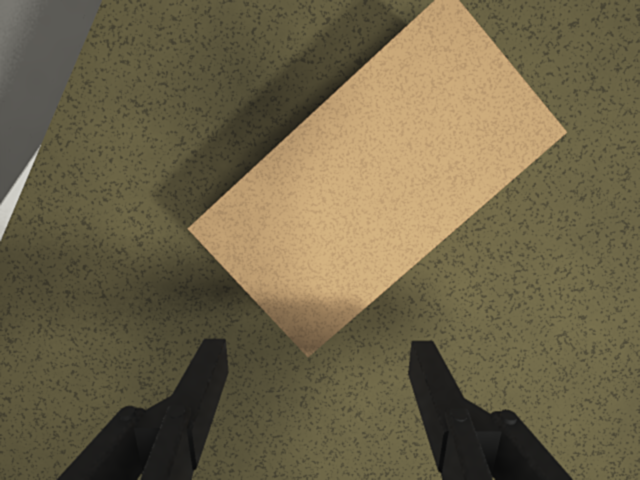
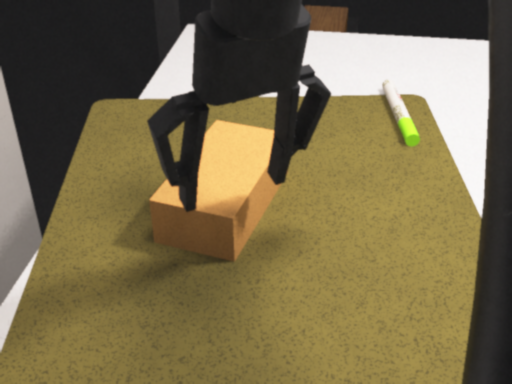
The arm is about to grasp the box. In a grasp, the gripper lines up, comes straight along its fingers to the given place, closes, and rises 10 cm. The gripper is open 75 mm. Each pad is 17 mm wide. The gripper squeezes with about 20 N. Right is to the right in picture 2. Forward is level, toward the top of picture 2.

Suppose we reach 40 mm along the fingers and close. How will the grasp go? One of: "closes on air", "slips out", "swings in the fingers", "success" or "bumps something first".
slips out
